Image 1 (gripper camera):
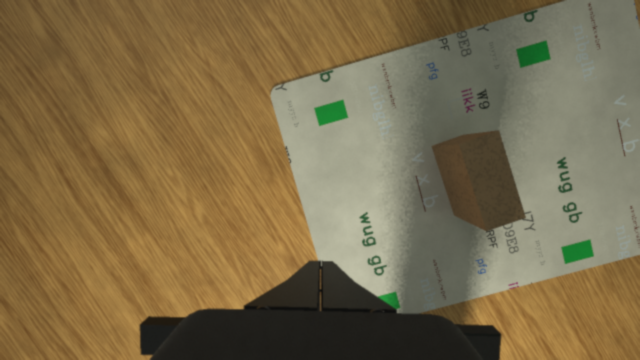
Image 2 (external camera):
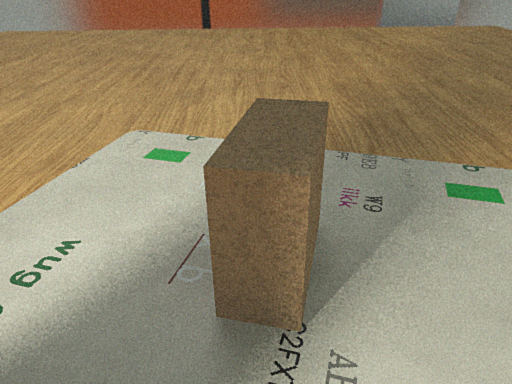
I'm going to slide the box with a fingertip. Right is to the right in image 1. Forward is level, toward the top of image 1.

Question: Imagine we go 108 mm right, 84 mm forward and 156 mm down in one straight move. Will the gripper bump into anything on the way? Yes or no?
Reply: No
